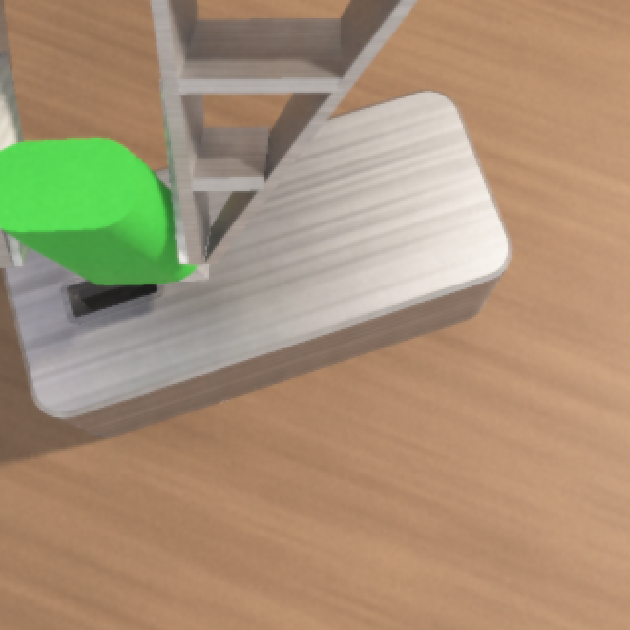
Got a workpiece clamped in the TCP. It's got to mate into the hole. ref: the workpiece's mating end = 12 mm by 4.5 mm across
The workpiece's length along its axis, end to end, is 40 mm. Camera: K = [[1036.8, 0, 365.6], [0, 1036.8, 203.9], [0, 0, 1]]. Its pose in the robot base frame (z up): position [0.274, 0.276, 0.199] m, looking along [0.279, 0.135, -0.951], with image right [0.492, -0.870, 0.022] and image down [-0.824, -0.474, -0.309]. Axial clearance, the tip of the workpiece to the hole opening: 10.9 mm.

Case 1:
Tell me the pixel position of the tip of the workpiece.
(164, 265)
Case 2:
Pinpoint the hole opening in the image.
(112, 289)
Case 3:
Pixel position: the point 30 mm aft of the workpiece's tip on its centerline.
(92, 210)
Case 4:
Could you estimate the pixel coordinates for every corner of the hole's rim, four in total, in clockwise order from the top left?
(66, 287), (150, 260), (159, 291), (74, 318)
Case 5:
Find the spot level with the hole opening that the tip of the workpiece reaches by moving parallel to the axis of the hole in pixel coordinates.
(177, 284)
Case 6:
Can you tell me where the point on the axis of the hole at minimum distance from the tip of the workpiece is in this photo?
(95, 270)
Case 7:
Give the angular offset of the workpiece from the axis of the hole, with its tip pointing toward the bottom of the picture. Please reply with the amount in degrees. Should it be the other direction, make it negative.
-3
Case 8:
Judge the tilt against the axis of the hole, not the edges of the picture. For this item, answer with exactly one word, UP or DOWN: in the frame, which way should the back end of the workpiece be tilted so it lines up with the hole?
UP
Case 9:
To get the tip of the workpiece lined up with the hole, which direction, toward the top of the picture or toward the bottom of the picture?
down
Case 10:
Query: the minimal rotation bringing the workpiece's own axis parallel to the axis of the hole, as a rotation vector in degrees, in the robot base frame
[3, 5, 0]
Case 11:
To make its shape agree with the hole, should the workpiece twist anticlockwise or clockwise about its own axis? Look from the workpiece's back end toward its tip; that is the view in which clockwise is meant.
anticlockwise
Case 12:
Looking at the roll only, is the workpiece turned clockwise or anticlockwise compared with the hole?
clockwise
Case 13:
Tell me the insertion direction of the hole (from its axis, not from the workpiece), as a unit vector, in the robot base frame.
[0.00, 0.00, -1.00]
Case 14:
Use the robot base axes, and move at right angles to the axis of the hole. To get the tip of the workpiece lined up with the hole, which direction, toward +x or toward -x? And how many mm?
-x, 5.1 mm
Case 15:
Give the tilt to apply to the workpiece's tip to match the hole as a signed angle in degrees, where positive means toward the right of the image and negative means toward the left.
-5°
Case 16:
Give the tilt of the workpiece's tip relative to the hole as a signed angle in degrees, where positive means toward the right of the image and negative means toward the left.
+5°
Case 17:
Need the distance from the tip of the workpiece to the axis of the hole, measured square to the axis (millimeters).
9.2 mm
